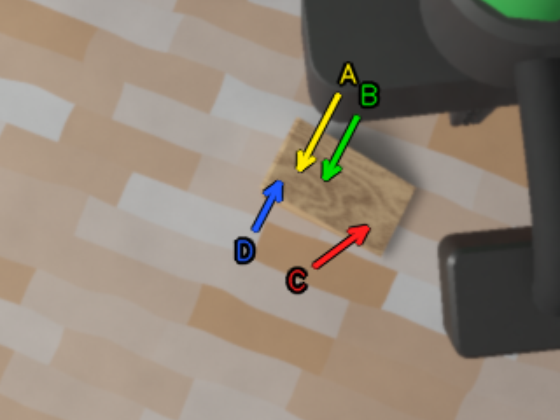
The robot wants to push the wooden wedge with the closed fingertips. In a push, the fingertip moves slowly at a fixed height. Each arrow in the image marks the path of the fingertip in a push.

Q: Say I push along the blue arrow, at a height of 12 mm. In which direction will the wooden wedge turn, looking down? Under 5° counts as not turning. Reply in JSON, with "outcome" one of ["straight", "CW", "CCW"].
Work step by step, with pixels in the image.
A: The push goes from (255, 229) to (279, 184).
In the image, it goes mostly up.
The center of mass is at (323, 181).
The push's line passes left of the center of mass.
Pushing up, left of the center of mass, turns it clockwise.
Answer: {"outcome": "CW"}
